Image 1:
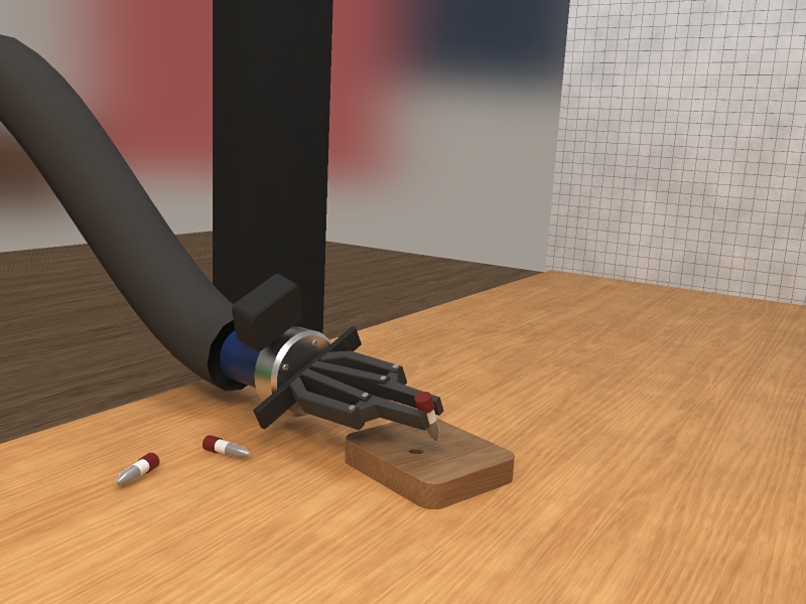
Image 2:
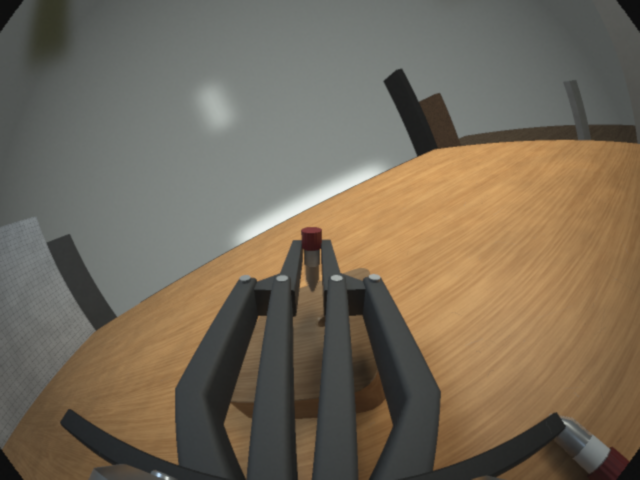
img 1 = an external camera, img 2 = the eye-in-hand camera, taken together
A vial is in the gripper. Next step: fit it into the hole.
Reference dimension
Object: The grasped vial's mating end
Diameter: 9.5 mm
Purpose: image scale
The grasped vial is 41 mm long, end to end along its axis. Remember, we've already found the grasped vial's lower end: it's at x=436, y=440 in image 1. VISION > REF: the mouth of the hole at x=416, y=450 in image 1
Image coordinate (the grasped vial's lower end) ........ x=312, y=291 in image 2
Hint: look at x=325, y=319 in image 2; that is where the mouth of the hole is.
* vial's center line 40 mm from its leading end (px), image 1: x=423, y=398
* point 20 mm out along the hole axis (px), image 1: x=417, y=425
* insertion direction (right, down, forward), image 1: [-0.05, 0.98, 0.21]
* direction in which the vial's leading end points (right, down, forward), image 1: [0.25, 0.83, 0.49]
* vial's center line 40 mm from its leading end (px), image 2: x=311, y=231
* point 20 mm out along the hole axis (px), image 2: x=309, y=294
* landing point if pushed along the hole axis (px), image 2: x=320, y=305
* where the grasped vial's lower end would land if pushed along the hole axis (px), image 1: x=435, y=456
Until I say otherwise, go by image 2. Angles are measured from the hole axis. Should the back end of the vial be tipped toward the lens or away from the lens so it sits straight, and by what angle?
Away from the lens, 9°
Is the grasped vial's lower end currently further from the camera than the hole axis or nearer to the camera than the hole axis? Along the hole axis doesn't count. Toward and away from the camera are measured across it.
further
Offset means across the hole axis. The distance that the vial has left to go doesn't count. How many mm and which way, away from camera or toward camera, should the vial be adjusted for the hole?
16.3 mm toward the camera.
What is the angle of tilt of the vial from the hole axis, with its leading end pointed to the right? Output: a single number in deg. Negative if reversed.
-24
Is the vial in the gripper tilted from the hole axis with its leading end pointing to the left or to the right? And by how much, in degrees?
left, 24 deg
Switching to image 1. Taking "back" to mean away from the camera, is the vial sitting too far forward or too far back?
too far forward
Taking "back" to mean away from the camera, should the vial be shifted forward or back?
back
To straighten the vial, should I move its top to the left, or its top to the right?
Top to the right
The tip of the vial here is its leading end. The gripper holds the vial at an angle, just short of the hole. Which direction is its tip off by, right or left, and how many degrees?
Right, 16 degrees
